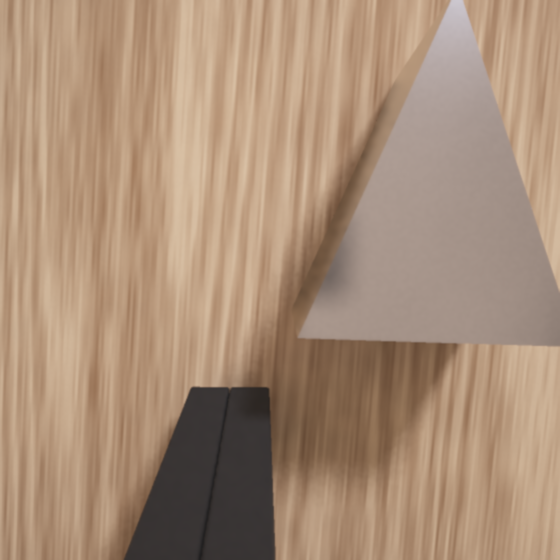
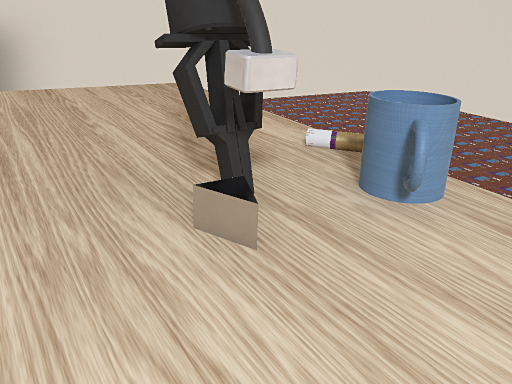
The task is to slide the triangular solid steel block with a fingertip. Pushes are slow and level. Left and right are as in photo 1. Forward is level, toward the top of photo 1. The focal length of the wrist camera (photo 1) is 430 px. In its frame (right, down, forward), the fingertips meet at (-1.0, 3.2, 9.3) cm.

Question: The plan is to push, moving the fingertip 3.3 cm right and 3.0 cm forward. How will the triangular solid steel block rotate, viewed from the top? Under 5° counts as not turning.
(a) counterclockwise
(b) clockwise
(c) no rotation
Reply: c

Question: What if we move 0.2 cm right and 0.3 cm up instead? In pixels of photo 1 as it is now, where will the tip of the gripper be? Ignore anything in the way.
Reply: (241, 434)
